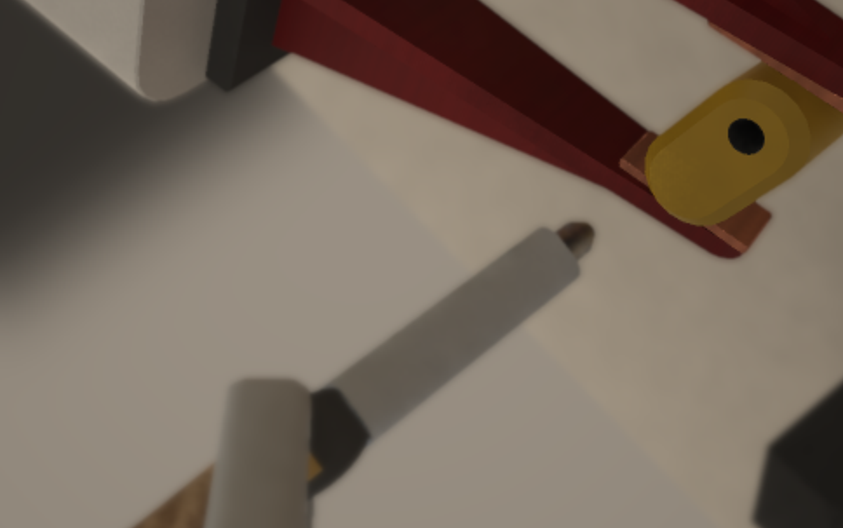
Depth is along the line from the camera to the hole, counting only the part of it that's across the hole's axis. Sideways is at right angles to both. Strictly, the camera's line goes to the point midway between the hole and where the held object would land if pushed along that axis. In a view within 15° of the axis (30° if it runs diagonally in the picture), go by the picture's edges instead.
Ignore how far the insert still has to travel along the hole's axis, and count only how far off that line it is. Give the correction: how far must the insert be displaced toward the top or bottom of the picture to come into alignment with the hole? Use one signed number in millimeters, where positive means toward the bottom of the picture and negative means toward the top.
+1.8 mm
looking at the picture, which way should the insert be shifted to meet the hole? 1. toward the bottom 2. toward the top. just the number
1
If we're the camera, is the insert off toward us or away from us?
away from us
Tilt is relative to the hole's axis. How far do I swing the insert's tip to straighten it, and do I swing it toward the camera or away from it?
6°, away from the camera
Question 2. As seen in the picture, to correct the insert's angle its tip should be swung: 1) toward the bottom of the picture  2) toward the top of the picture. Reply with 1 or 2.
1
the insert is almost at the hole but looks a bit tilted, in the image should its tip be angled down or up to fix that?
its tip should be angled down.
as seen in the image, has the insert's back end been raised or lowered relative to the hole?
it's been lowered.
